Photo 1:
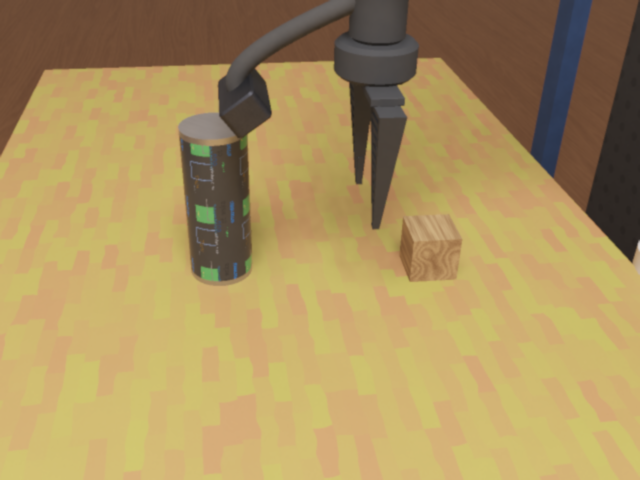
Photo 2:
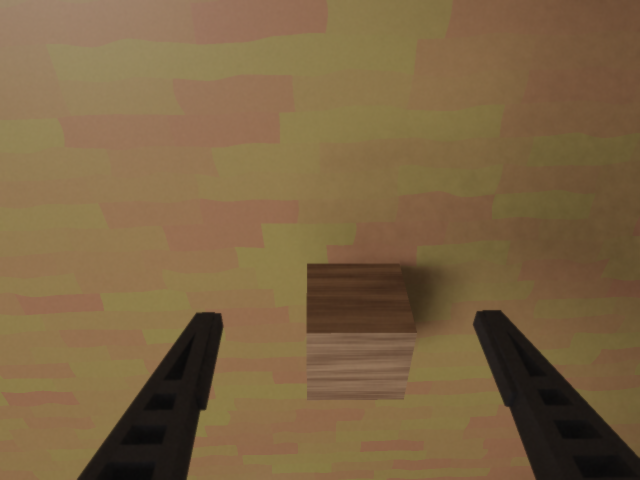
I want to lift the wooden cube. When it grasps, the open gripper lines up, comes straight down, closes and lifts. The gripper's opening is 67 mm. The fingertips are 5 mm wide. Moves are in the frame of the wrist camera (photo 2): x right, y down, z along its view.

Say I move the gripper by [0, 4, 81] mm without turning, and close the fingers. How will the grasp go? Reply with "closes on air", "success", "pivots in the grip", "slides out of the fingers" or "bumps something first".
success
